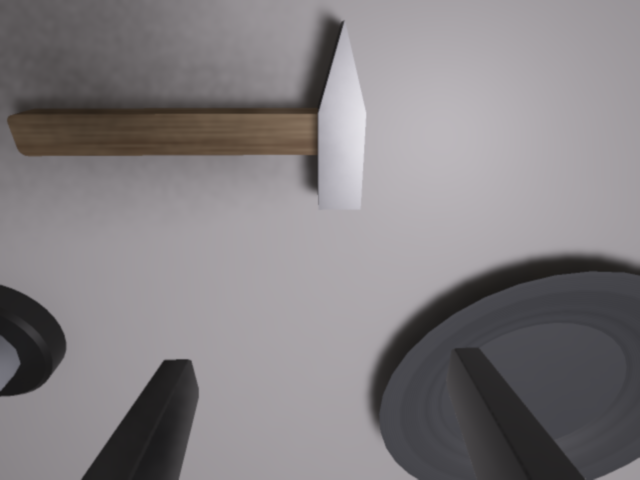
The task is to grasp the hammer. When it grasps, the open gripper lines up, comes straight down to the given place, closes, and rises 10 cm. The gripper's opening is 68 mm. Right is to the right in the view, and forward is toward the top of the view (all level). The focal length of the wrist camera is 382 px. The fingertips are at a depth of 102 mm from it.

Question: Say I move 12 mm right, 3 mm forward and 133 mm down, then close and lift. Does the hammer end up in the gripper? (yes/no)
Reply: yes

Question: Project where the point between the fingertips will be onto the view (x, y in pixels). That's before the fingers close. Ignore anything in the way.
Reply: (336, 186)

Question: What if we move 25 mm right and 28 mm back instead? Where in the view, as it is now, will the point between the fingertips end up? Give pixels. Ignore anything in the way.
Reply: (404, 435)

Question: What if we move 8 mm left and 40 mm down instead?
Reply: (298, 284)

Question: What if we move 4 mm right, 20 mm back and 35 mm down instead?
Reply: (330, 335)

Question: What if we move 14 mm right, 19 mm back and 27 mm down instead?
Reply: (359, 349)

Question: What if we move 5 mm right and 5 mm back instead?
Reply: (342, 382)

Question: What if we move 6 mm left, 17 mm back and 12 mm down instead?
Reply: (303, 379)
